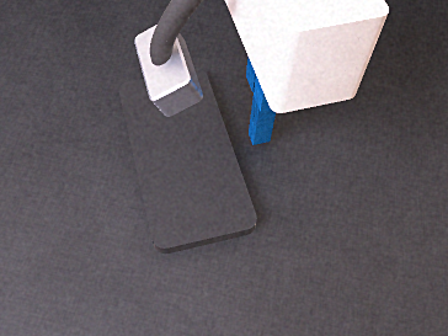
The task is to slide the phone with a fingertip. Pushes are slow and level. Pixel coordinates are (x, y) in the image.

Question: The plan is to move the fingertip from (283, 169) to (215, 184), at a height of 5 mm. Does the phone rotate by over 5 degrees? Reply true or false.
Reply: true
